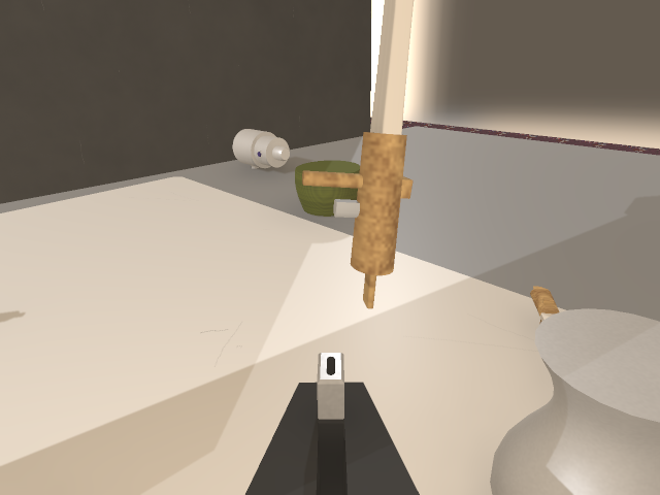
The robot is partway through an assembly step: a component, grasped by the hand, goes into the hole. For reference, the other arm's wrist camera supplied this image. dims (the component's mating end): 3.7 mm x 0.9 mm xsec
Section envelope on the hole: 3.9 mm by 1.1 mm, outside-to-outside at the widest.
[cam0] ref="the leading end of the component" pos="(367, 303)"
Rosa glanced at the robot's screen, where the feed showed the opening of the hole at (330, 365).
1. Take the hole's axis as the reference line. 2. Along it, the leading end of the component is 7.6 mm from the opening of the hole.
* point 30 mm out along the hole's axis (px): (328, 147)
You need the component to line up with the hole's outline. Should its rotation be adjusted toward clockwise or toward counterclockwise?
It should be adjusted toward clockwise.
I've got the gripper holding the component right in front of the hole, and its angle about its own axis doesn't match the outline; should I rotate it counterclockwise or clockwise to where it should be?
Rotate it 6.9° clockwise.
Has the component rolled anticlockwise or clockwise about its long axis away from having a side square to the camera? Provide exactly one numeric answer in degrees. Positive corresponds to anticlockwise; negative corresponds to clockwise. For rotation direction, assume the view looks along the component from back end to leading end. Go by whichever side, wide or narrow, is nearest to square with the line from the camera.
13.7
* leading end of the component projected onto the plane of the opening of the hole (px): (366, 348)
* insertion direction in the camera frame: [0.01, 0.91, 0.41]
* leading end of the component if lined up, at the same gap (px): (330, 319)
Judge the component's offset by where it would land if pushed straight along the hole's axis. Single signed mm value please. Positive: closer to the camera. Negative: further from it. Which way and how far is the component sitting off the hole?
-4.0
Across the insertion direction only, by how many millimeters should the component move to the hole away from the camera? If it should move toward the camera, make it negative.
-4.0 mm
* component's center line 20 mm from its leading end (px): (382, 157)
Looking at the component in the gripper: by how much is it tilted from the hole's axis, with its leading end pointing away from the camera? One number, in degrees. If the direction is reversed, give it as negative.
-8.9
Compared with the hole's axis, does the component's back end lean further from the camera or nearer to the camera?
further
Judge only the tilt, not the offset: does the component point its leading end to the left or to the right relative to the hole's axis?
left
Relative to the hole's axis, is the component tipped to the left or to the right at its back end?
right
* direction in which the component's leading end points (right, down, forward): [-0.07, 0.96, 0.27]
